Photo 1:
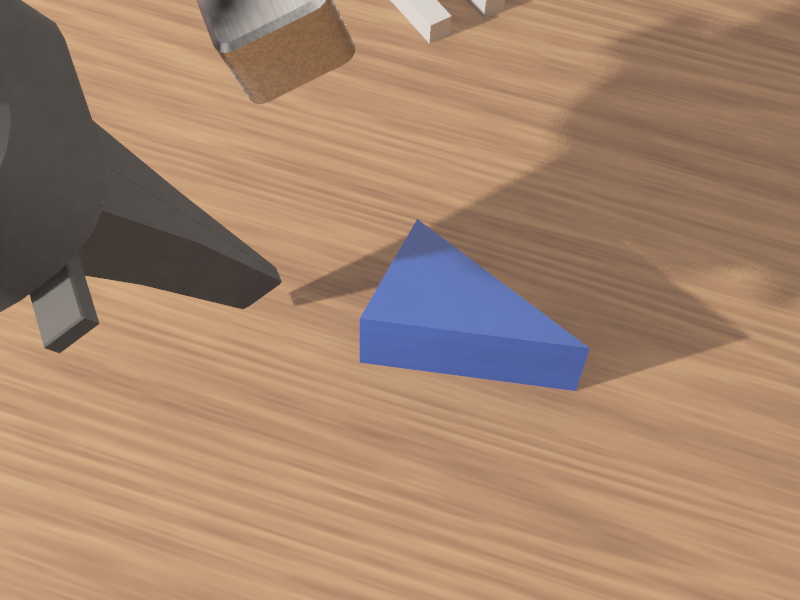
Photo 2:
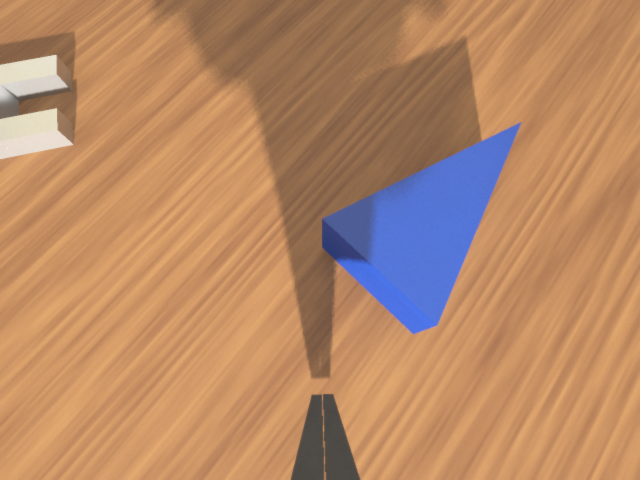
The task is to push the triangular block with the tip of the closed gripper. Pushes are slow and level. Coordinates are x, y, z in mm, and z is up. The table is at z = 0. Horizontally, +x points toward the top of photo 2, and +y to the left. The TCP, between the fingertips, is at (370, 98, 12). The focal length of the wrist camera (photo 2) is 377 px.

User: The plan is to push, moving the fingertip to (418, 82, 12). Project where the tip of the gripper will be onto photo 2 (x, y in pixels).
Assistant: (371, 256)

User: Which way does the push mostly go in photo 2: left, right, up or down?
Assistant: up

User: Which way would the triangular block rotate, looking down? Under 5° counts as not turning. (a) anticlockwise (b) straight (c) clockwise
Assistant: c
